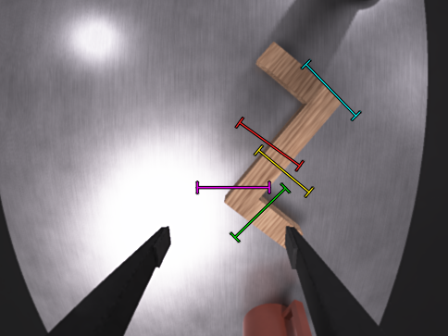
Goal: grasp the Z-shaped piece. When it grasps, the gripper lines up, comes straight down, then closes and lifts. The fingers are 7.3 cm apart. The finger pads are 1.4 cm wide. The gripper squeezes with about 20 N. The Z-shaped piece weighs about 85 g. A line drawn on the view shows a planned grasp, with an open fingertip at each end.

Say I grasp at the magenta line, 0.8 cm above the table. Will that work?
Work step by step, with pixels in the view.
Open fingertips: [197, 187] and [269, 187]
Way in: clear.
The fingers overlap it by 1.4 cm from their tips.
Width at the pads: 4.2 cm
Once gripped, the pads press on it about 20° from head-on.
Weight: about 85 g
Center of mass: [281, 150], 5.0 cm horizontally from the middle of where it's gripped
The pads can hold that.
Answer: Yes
